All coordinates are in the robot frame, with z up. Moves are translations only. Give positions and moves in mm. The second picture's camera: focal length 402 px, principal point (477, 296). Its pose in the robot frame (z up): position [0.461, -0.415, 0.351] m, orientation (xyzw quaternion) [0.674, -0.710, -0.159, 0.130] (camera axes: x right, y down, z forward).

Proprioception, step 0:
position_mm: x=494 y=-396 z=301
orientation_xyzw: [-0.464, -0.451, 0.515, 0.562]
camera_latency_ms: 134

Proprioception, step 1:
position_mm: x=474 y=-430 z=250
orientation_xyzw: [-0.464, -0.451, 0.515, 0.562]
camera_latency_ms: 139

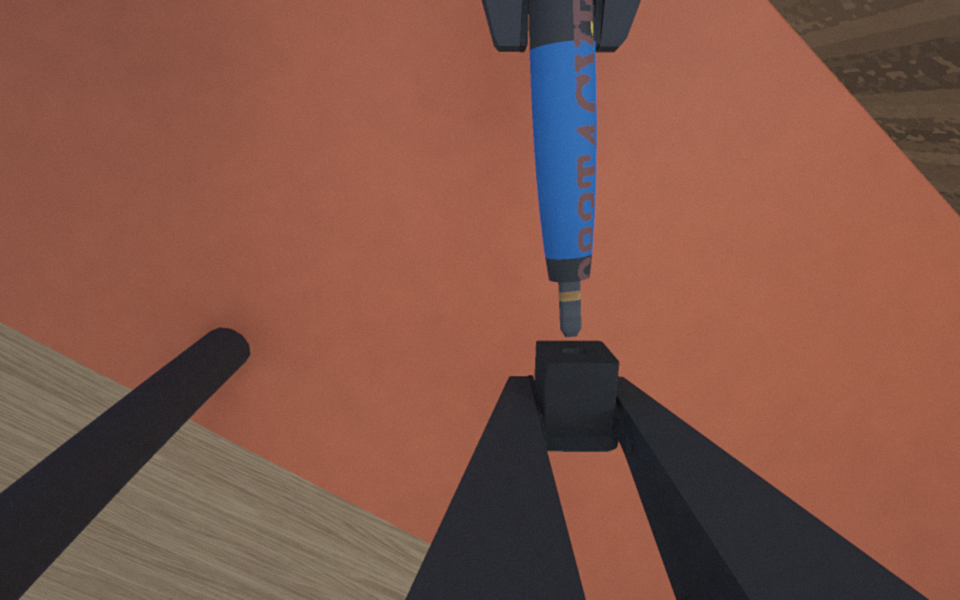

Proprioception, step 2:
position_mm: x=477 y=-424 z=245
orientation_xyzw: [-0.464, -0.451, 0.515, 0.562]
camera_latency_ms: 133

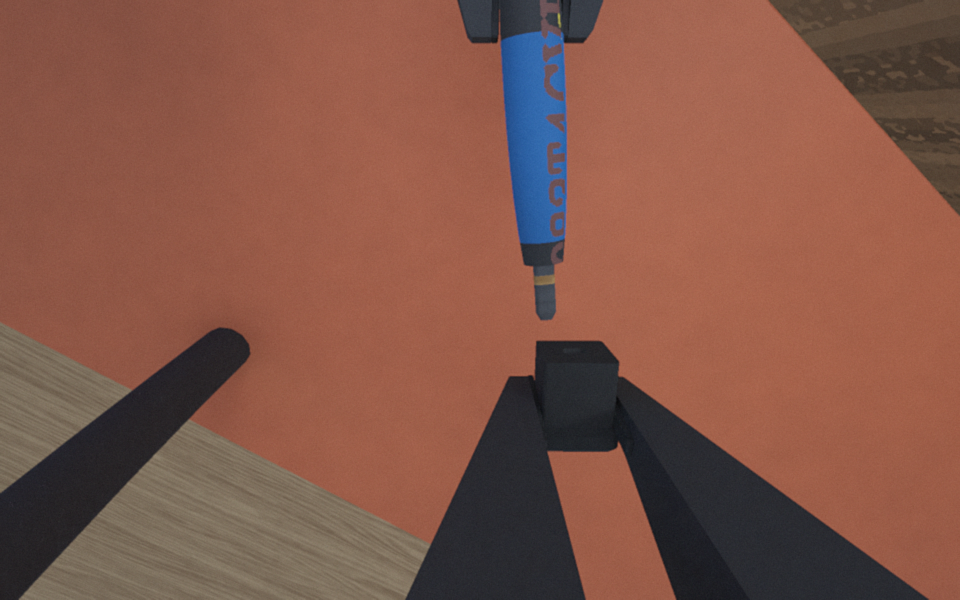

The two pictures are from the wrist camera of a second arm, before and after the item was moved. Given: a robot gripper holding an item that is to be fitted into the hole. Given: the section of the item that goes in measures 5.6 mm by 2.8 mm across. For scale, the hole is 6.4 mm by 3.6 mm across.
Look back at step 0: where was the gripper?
x=494 y=-396 z=301

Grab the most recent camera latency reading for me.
133 ms
